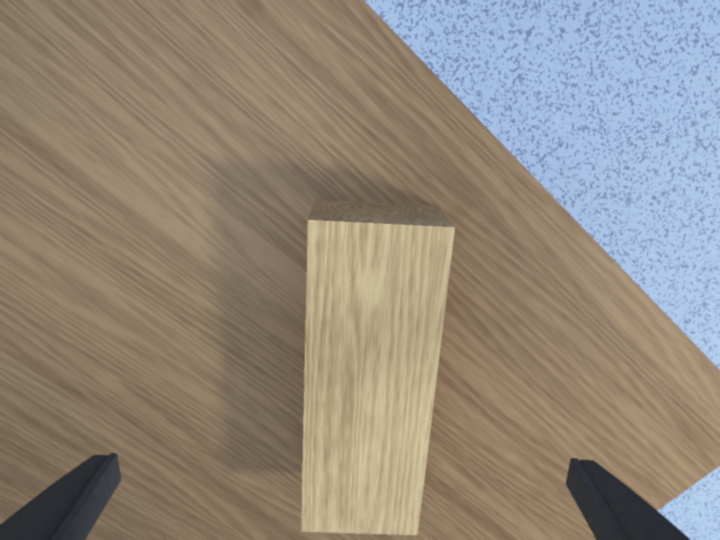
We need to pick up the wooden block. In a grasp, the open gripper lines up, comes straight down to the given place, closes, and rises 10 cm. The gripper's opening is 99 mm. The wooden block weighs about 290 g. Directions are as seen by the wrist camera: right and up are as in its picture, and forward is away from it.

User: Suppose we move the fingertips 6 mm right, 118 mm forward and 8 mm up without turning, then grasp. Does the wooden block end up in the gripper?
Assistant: No

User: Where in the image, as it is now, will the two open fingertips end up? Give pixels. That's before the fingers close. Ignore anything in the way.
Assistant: [257, 346] and [472, 349]

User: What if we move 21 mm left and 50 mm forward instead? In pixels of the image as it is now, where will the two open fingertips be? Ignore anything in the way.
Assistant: [128, 404] and [436, 408]

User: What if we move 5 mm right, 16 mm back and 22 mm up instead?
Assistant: [105, 382] and [630, 389]

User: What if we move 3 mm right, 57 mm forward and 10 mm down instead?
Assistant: [210, 427] and [504, 431]
